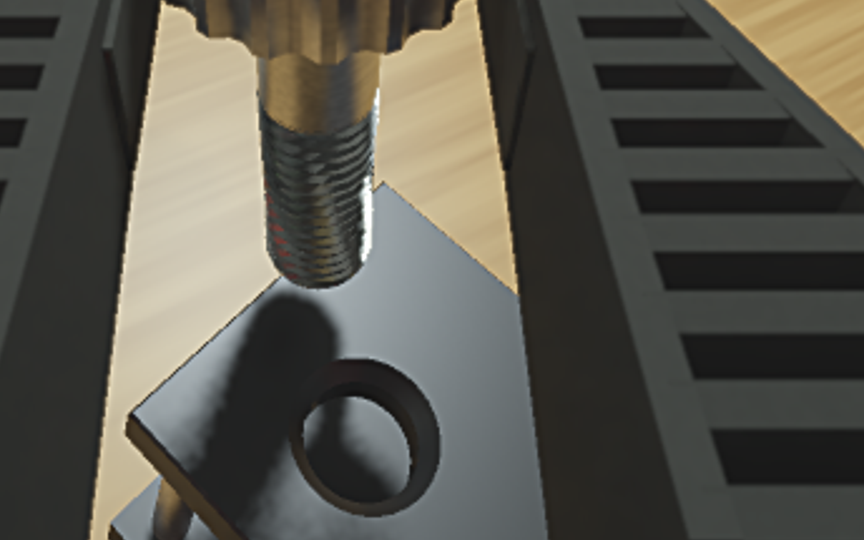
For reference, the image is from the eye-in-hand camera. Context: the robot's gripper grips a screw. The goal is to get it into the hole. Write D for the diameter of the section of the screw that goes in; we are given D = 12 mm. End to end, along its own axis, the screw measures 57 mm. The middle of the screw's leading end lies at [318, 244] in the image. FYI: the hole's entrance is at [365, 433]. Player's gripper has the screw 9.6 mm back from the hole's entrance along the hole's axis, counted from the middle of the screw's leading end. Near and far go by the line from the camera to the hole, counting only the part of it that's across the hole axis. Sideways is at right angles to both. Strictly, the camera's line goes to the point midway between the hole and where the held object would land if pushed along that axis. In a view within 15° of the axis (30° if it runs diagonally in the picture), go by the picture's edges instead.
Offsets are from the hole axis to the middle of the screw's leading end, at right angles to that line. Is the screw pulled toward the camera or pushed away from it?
pushed
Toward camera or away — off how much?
12.6 mm away from the camera.
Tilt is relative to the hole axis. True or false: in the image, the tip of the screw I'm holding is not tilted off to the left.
True
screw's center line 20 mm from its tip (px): [318, 137]
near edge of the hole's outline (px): [343, 489]
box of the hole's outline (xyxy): [306, 374, 423, 496]
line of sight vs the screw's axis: 32°
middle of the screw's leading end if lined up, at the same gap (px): [385, 395]
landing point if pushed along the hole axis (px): [303, 287]
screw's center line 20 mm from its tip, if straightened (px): [355, 140]
